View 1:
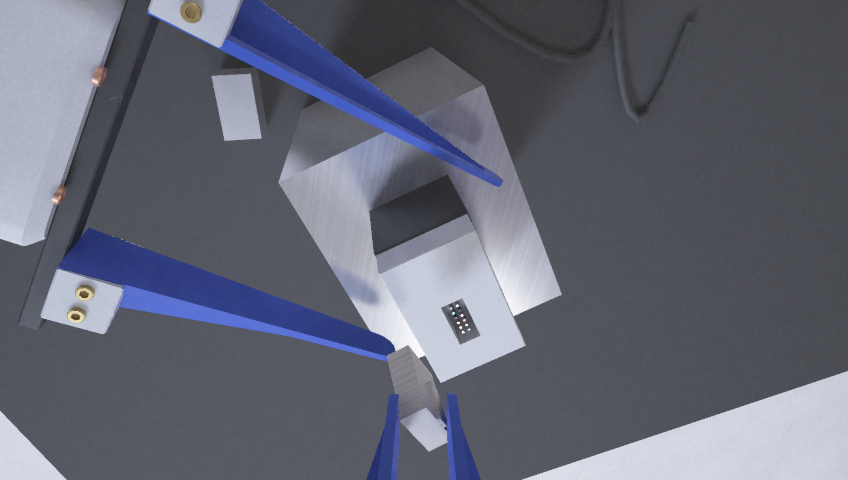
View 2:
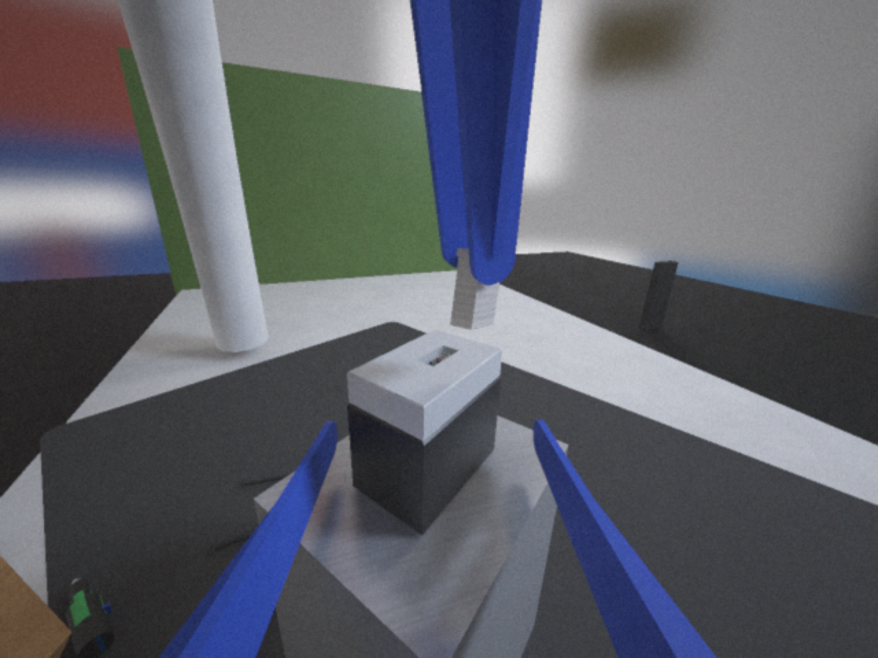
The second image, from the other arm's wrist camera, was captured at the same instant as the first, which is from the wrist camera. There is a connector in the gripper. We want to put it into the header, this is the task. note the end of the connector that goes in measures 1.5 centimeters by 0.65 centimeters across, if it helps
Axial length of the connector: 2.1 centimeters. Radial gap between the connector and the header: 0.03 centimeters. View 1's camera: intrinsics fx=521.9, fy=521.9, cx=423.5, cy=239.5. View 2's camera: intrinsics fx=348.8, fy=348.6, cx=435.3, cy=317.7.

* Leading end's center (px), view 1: (409, 364)
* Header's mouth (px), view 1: (461, 322)
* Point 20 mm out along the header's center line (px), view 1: (475, 364)
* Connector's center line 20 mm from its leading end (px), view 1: (426, 427)
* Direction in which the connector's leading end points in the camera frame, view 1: [-0.23, -0.57, 0.79]
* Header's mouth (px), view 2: (438, 355)
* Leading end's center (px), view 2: (472, 324)
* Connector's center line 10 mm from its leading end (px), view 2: (477, 290)
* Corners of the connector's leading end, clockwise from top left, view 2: (449, 325), (473, 320), (493, 324), (471, 330)
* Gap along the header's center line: 17 mm
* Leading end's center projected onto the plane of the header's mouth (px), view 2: (469, 378)
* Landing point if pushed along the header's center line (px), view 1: (403, 327)
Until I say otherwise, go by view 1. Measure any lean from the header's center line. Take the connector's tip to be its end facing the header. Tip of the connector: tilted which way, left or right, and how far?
3° to the left
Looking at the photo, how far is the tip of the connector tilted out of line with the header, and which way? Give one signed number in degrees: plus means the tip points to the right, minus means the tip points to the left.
-3°
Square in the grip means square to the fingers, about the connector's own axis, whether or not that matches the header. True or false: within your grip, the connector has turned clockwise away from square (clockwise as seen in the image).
False
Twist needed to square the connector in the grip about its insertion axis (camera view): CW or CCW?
CW
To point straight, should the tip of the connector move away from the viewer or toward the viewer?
away
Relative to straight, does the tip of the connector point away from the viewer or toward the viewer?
toward
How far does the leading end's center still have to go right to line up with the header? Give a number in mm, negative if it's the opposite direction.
17
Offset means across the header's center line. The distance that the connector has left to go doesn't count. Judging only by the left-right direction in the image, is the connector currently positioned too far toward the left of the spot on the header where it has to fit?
Yes
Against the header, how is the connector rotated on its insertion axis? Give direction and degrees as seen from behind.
Anticlockwise 3°
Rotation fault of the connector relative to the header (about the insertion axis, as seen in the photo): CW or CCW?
CCW
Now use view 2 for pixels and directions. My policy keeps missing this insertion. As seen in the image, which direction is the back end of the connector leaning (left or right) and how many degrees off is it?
Right, 5 degrees
